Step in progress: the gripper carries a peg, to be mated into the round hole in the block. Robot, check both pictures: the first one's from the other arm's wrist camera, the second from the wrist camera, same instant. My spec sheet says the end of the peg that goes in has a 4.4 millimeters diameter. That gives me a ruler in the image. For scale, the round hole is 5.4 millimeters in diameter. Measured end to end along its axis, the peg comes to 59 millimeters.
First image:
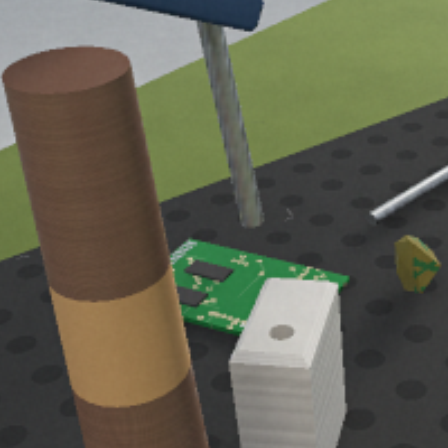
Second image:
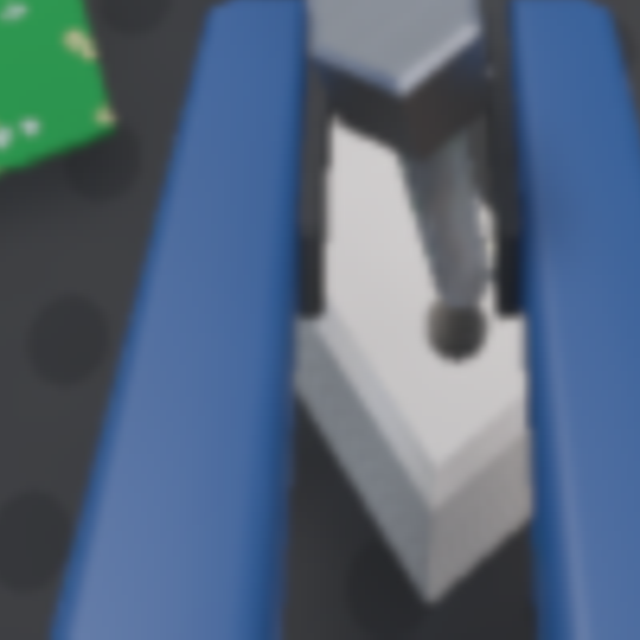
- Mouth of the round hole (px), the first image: [281, 332]
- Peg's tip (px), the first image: [252, 222]
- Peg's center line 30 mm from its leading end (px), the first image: [220, 73]
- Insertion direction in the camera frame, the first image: [0.02, 0.83, 0.56]
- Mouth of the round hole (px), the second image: [456, 326]
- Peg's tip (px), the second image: [461, 274]
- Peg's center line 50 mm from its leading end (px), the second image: [404, 46]
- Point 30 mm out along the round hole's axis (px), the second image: [463, 208]
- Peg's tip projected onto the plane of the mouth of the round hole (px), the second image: [455, 381]
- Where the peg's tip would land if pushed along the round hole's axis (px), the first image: [266, 340]

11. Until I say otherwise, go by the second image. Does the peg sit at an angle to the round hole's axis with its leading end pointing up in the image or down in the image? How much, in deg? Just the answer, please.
Up, 3°

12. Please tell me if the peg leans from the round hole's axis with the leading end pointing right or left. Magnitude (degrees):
Right, 5°

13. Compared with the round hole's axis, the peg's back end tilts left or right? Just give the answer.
Left

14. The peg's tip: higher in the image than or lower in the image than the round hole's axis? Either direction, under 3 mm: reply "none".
Lower

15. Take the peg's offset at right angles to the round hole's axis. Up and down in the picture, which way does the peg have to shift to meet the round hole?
Up

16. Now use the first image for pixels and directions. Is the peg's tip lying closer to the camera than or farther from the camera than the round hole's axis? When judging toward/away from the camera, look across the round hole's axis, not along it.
Closer

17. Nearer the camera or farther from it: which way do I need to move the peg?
Farther from it.
